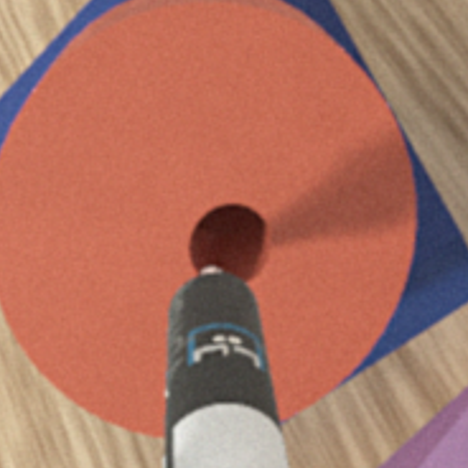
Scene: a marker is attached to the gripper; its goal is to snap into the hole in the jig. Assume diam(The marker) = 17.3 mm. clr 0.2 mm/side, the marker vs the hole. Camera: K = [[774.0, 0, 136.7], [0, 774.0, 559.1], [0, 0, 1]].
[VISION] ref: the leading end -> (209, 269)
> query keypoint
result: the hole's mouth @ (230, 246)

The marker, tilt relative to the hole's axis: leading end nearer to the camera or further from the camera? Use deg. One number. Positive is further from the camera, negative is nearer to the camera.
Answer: 0

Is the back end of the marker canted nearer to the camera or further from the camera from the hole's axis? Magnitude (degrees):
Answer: 0°

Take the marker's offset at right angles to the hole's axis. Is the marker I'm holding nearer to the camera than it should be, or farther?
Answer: It's farther than it should be.

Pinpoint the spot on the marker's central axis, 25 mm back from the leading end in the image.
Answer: (213, 319)

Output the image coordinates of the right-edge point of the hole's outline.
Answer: (271, 240)

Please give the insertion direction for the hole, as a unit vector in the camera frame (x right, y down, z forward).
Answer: [0.04, -0.66, 0.75]

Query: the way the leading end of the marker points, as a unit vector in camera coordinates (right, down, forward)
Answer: [0.04, -0.66, 0.75]

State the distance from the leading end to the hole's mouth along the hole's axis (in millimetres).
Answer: 5

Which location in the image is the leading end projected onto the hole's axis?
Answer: (231, 255)

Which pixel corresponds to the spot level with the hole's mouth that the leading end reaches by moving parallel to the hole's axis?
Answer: (209, 260)

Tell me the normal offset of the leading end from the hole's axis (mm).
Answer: 5
